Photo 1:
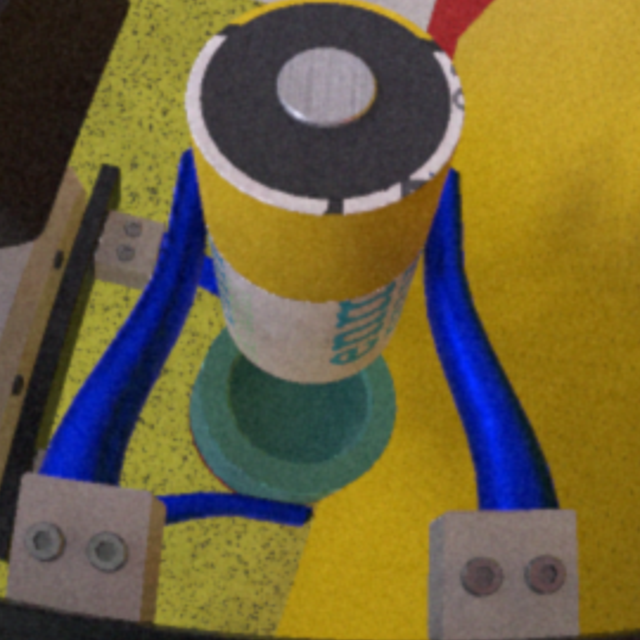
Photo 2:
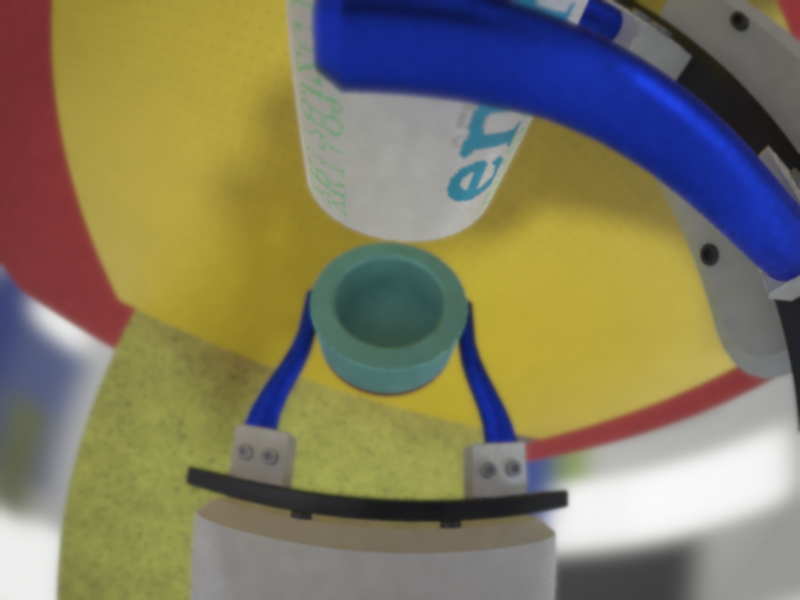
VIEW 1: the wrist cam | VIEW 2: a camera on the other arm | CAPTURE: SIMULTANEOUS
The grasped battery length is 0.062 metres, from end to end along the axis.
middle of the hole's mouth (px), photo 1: [301, 394]
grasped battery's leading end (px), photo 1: [311, 299]
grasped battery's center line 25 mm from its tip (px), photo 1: [315, 236]
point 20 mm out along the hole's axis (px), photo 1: [322, 368]
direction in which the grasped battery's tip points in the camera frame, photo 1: [-0.08, 0.55, 0.83]
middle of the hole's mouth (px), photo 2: [389, 296]
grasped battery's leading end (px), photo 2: [401, 165]
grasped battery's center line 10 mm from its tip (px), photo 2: [408, 120]
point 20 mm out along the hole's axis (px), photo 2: [392, 252]
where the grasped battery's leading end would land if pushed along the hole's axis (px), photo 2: [389, 327]
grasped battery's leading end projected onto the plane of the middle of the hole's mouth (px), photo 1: [254, 385]

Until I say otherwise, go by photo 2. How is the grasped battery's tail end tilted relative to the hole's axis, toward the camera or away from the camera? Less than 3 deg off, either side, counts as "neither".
toward

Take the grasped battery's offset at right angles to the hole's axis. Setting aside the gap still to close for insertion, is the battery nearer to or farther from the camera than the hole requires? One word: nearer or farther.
nearer

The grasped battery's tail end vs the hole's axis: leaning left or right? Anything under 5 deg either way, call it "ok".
ok

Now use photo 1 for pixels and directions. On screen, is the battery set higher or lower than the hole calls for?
higher

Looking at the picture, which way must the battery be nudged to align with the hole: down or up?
Down
